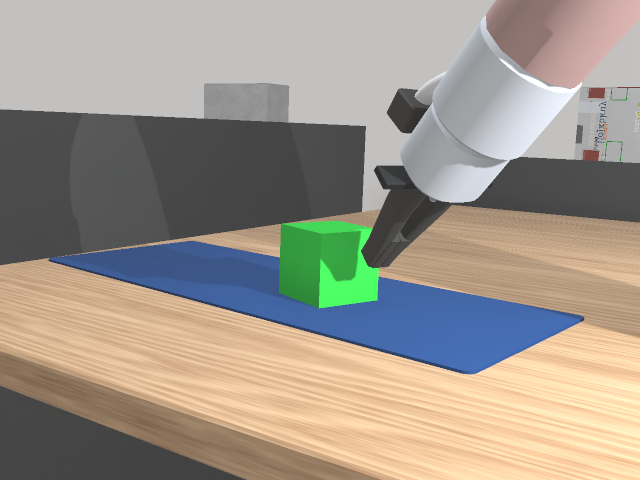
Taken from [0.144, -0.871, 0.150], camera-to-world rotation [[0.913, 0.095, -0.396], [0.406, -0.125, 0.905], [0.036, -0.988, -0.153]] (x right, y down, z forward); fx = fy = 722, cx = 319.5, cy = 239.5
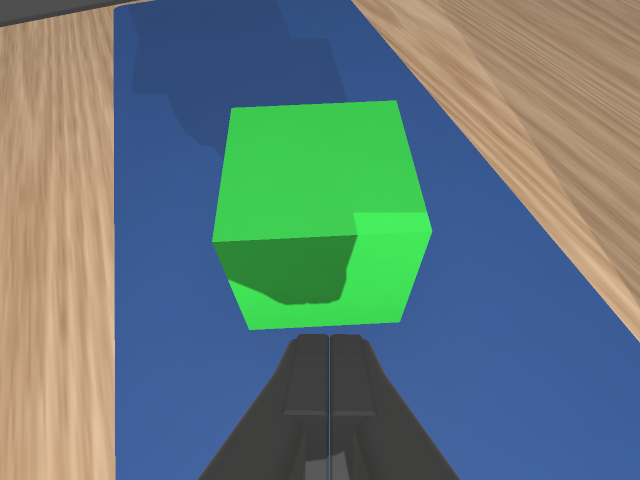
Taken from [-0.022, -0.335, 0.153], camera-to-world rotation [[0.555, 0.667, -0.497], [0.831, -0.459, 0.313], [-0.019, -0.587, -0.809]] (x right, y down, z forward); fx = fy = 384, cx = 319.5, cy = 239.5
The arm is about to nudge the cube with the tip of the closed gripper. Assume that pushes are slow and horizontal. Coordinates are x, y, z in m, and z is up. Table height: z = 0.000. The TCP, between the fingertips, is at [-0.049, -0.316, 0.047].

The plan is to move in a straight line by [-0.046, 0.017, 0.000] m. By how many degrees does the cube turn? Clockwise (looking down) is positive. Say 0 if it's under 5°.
8

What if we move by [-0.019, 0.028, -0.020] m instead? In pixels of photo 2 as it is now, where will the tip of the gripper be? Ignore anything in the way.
[362, 300]

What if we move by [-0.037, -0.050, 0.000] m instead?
[110, 358]
